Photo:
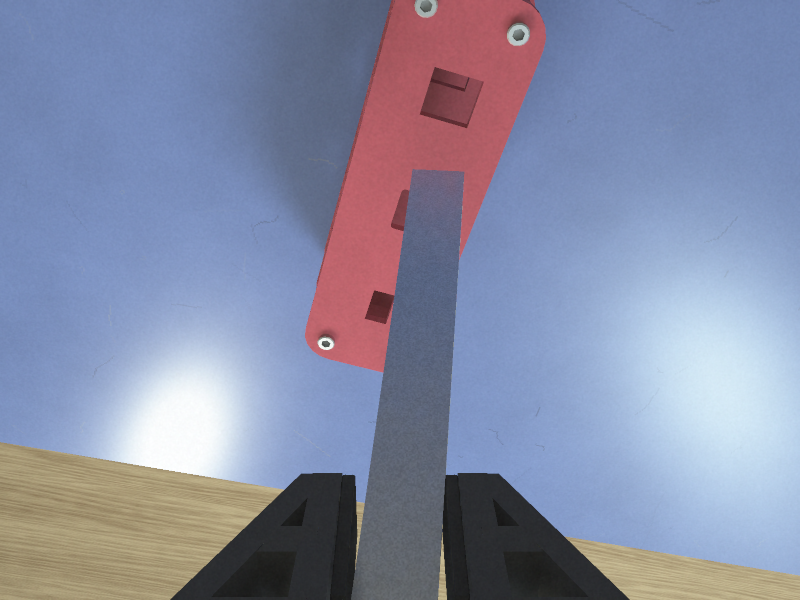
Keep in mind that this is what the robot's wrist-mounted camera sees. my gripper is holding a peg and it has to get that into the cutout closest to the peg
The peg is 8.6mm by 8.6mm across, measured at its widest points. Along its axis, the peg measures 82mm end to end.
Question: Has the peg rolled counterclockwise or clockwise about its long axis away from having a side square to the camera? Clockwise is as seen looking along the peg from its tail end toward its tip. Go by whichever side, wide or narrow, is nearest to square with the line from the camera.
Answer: Counterclockwise
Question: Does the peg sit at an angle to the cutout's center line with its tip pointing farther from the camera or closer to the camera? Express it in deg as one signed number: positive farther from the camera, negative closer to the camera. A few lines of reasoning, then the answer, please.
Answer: If it were straight, the peg would be seen about 28° from end-on
It's seen about 38° from end-on
Its tail end leans 38 - 28 = 10° farther from the camera, so its tip points closer to the camera
So: -10
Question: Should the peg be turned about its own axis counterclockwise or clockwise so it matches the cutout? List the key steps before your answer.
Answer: Across its tip, its midline runs from (412, 189) to (463, 192)
Matched to the cutout, that would run from (413, 184) to (461, 197)
So it's rolled about 16° counterclockwise
So: Clockwise
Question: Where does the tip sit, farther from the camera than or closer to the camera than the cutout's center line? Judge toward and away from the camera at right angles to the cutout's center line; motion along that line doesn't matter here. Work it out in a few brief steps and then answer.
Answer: Tip at (437, 191), cutout at (451, 98)
Gap along the axis ≈ 23.4 mm
Pushed straight in, it lands at (438, 134)
Its miss has a component of 35.9 px farther from the camera
Scale that way ≈ 4.96 px/mm
Offset = 35.9 / 4.96 = 7.2 mm
So: Farther
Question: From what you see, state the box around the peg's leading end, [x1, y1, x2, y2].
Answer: [412, 169, 464, 212]
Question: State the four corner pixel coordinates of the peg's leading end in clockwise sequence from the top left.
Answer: (412, 169), (464, 171), (462, 212), (412, 209)
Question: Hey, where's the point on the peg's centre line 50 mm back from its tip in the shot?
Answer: (412, 440)
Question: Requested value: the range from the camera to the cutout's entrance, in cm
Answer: 14.7 cm
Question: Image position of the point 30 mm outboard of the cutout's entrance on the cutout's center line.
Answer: (453, 169)
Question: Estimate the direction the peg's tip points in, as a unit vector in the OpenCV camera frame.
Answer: [0.10, -0.72, 0.69]
